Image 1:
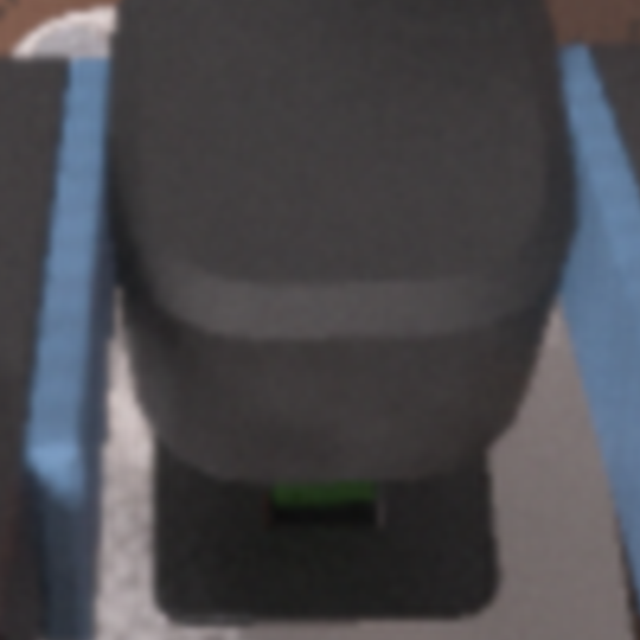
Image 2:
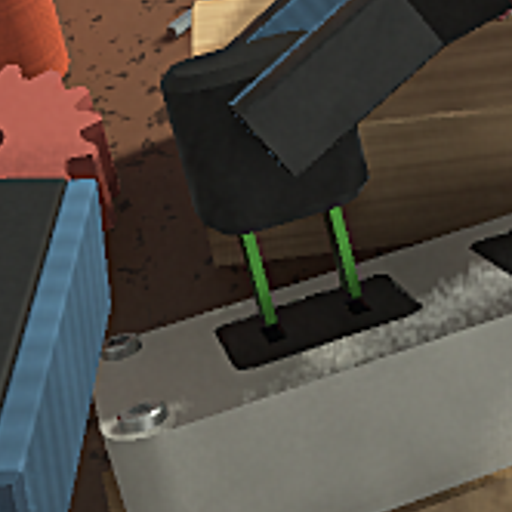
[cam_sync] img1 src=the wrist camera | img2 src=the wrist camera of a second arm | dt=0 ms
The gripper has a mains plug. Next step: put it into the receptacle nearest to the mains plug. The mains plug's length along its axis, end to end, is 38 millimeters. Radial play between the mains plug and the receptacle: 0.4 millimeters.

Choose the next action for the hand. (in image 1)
It's lined up and straight, so slide it straight in.

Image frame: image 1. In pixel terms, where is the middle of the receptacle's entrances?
[317, 413]

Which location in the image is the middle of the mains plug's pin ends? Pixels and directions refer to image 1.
[317, 397]

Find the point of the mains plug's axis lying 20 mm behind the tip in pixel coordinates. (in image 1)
[327, 260]

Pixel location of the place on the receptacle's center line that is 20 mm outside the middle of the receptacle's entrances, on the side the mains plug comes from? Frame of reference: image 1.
[327, 278]

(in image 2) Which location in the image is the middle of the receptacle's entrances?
[315, 319]

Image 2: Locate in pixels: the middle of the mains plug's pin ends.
[310, 306]

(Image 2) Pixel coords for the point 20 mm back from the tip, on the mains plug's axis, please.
[276, 175]

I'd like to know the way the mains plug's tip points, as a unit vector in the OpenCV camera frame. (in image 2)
[0.24, 0.95, 0.21]

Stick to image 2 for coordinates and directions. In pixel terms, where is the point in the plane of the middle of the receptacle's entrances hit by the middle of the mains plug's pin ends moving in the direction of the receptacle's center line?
[314, 319]

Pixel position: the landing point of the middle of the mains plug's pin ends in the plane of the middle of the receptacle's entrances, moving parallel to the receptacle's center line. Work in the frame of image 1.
[317, 410]
